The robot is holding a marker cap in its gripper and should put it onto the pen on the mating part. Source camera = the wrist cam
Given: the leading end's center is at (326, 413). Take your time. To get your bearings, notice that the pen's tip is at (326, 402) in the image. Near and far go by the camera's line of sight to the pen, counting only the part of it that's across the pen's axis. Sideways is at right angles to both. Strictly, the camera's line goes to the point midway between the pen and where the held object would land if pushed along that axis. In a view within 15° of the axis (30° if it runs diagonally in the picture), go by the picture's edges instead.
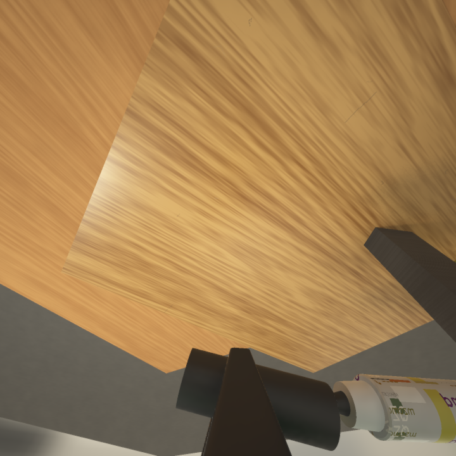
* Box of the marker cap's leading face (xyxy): [314, 382, 341, 451]
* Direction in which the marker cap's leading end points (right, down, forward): [0.97, 0.22, -0.05]
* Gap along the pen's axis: 0.2 cm
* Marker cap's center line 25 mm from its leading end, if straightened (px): (264, 410)
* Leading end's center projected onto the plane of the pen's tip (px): (330, 413)
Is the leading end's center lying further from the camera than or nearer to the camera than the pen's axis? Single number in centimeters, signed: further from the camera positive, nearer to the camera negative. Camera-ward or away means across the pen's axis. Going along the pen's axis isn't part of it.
-0.1
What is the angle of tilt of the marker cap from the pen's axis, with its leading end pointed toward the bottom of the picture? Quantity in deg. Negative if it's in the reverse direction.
9
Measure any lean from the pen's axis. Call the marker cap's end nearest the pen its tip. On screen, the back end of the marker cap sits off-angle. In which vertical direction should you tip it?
Down
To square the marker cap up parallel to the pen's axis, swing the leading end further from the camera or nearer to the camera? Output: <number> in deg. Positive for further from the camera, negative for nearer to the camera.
1
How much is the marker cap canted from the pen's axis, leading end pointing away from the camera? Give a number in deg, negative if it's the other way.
-1
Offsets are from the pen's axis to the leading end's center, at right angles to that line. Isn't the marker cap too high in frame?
No
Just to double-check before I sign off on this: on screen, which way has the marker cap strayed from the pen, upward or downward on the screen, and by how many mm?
Downward, 3 mm
